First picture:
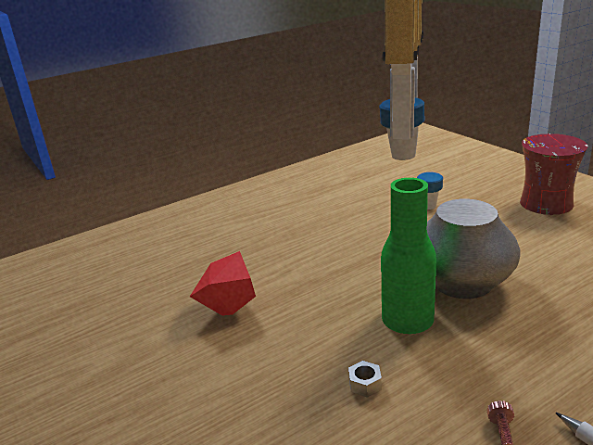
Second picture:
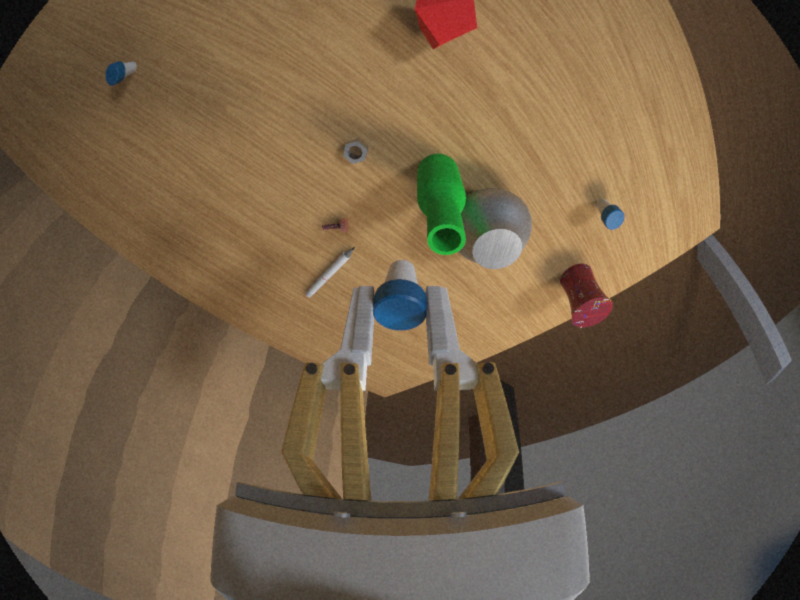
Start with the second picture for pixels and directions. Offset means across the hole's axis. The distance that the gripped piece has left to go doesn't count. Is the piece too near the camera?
Yes
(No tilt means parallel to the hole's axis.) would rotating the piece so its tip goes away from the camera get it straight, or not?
no
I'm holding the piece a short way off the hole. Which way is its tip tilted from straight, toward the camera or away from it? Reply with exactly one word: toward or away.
away
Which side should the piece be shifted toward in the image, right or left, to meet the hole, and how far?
Right, 25.8 mm
